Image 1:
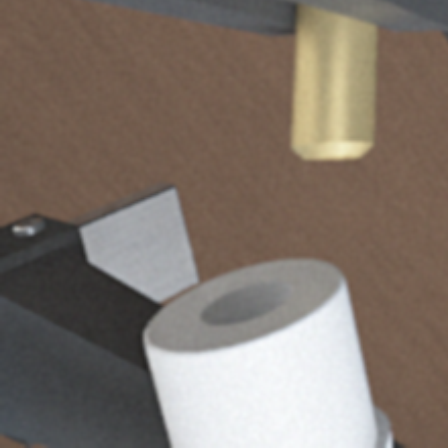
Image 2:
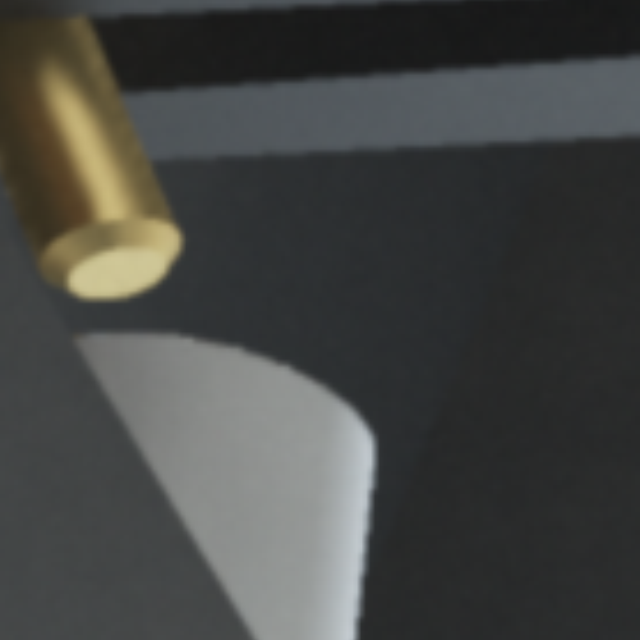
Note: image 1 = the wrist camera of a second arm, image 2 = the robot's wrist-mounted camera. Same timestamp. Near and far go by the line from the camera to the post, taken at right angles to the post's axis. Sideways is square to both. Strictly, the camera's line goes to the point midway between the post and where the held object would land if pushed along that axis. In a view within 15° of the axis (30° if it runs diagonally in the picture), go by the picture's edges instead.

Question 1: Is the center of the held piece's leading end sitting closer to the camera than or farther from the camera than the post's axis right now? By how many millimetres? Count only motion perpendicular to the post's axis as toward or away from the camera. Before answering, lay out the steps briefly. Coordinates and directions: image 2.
Image 2: leading end at (192, 421), post at (118, 273)
Image 1: leading end at (247, 302), post at (332, 157)
Let g be the gap along the axis, d the offset away from image 2's camera, and s the offset to the right in image 2
s ≈ 0.6 mm
In image 2 it looks 9.4 mm out along the axis: 0.89 g + 0.46 d = 9.4
In image 1 it looks -8.5 mm across the axis (right is positive): 0.74 d - 0.67 s = -8.5
Solving: g = 16.2 mm, d = -10.9 mm
=> 10.9 mm closer

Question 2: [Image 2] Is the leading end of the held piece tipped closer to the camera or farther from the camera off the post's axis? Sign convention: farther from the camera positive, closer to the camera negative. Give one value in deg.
7

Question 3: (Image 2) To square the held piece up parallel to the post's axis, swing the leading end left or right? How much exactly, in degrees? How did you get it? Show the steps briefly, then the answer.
Leading end at (192, 421)
10 mm back along its center line: (172, 568)
If it were straight, that would be at (253, 567)
The difference has a component of 74.9 px left
At about 17.58 px/mm, that's 74.9 / 17.58 = 4.3 mm
Its back end leans asin(4.3 / 10) = 25° that way, so its leading end points right
=> 25° left
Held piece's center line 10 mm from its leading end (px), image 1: (264, 376)
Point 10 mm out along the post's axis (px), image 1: (329, 243)
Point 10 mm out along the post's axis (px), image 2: (174, 407)
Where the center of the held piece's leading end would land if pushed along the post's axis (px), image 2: (95, 190)
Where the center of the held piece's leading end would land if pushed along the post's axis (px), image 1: (254, 164)

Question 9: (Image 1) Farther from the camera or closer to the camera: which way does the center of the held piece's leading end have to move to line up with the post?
Closer
